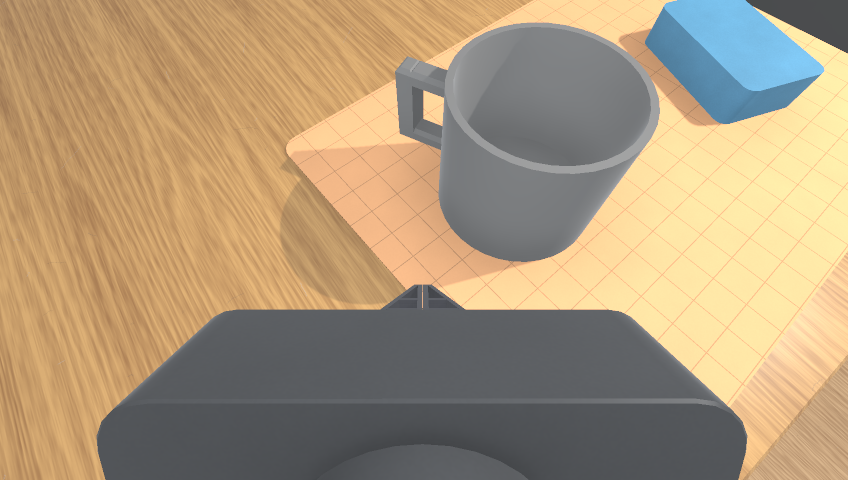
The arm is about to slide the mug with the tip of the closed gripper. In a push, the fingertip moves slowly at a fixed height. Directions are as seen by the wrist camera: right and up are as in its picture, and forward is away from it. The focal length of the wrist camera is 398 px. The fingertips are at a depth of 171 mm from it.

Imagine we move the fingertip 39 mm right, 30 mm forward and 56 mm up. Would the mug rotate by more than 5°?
No
